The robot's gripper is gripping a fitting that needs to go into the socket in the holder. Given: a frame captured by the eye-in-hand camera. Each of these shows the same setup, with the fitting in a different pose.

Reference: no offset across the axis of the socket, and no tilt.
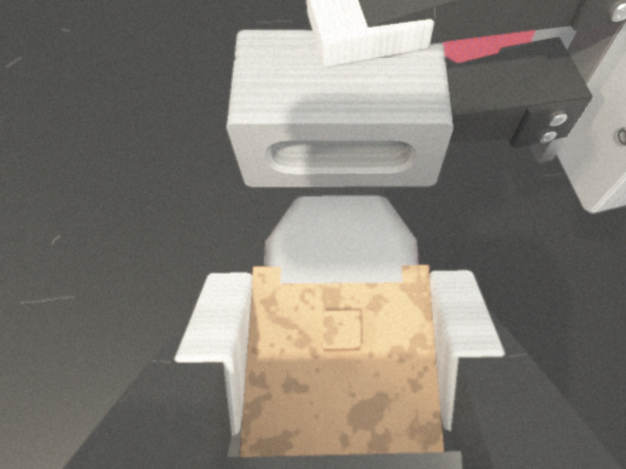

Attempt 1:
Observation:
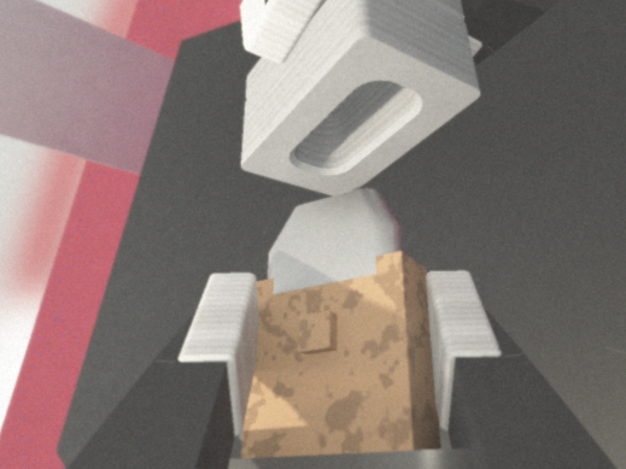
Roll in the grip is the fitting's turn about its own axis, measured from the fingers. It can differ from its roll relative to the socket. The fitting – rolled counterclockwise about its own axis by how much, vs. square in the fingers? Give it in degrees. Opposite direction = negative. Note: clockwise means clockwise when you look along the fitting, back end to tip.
31
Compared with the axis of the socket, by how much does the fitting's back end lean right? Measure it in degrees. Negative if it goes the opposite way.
-2
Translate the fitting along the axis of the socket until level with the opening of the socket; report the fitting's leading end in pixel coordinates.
[337, 172]
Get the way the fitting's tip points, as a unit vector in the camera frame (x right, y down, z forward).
[-0.02, -0.88, 0.47]

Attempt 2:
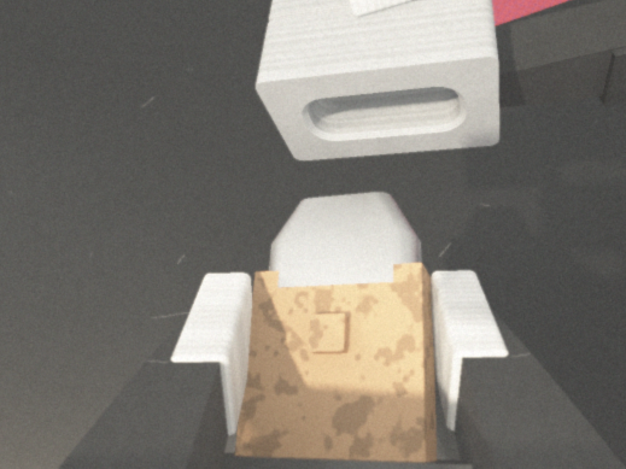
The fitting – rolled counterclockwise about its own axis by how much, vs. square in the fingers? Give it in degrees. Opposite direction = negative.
18
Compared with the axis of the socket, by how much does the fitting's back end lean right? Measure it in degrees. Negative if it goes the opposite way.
1
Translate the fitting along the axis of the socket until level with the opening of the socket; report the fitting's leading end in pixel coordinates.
[350, 149]
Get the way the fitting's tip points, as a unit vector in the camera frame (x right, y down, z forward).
[0.03, -0.90, 0.43]

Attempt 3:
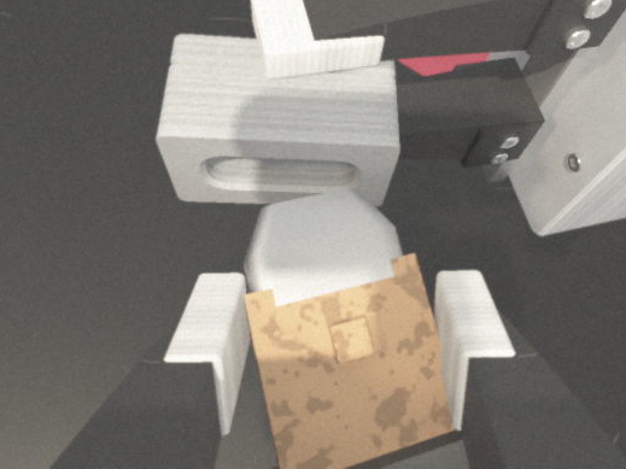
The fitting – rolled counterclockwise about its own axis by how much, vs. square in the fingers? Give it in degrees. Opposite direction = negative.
-10
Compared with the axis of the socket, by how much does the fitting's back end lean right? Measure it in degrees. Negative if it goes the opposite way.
15
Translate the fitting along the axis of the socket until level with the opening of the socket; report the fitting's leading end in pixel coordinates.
[310, 173]
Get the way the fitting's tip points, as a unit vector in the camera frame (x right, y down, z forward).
[-0.26, -0.94, 0.23]

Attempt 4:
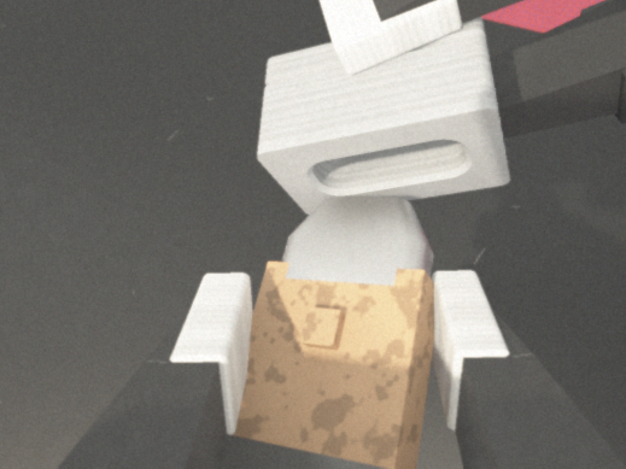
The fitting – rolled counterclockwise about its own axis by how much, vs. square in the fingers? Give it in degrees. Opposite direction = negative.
24
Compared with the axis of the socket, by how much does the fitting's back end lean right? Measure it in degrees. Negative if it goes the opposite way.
-12
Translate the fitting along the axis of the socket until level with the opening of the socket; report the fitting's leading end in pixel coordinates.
[367, 192]
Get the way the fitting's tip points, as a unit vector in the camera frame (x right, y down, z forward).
[0.19, -0.87, 0.46]

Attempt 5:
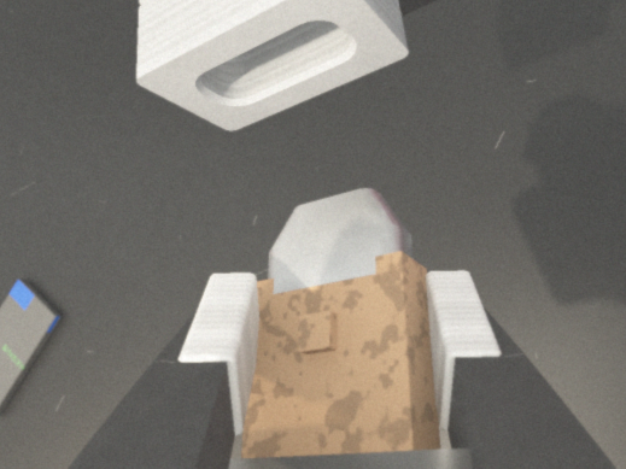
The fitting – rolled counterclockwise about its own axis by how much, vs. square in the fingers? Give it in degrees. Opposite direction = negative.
31
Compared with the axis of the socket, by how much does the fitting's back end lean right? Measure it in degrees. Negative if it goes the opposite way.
-6
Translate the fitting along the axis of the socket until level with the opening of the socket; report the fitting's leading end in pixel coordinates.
[327, 116]
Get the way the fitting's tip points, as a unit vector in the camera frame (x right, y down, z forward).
[-0.02, -0.88, 0.47]
